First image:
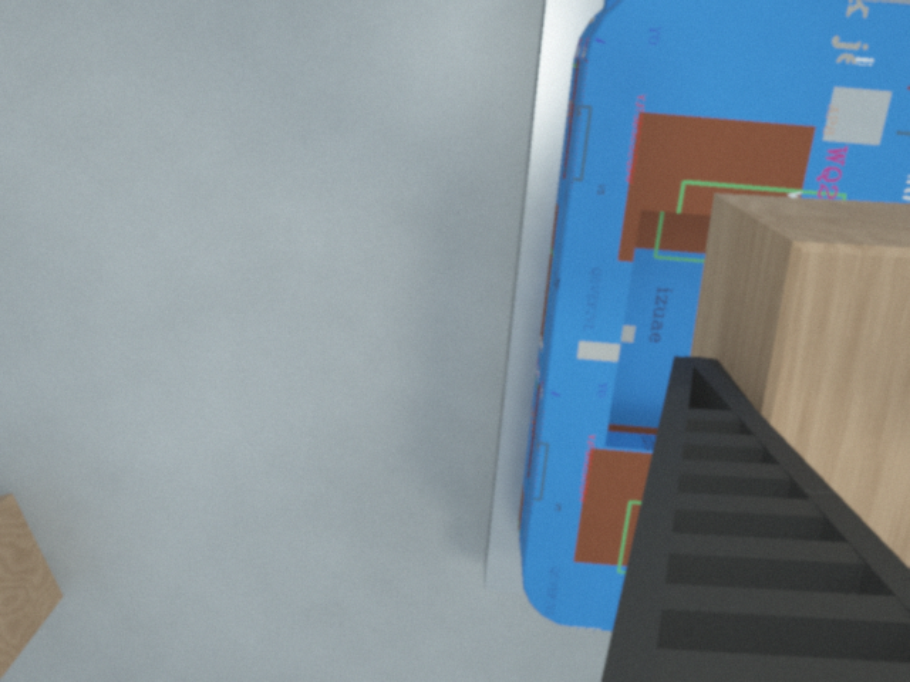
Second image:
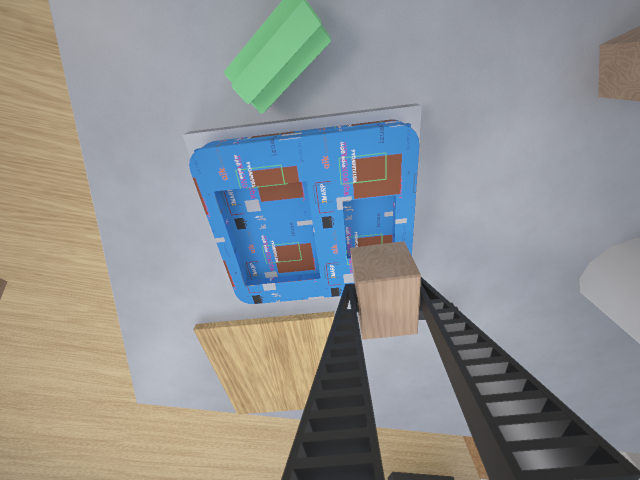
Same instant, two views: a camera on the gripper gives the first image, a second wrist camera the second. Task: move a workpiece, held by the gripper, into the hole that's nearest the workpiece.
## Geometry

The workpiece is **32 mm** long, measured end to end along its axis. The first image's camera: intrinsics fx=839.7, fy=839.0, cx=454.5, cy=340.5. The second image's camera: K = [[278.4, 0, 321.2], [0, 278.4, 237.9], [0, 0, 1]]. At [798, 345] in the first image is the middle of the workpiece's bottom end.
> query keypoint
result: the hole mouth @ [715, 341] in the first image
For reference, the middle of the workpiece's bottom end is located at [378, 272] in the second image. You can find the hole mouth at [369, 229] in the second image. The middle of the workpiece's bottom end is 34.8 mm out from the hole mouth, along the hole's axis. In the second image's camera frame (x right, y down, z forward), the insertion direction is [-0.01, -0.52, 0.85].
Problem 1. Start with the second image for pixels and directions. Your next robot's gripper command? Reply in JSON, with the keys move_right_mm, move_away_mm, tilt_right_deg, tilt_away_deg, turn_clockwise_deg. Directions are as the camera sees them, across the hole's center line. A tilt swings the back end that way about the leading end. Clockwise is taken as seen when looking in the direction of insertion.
{"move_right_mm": 3.4, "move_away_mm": -11.1, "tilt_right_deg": 0, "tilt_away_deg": 0, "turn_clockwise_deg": 2}
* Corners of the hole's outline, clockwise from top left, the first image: [640, 209], [838, 226], [783, 461], [604, 446]
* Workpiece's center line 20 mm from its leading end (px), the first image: [856, 399]
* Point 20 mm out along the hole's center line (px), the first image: [747, 381]
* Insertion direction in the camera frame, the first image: [0.03, -0.33, 0.94]
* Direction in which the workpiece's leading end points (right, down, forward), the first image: [0.03, -0.33, 0.94]
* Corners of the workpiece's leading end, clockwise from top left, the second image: [351, 248], [402, 241], [401, 294], [357, 299]
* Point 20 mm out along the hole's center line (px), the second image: [374, 244]
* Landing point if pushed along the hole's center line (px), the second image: [369, 243]
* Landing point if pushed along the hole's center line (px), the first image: [731, 283]
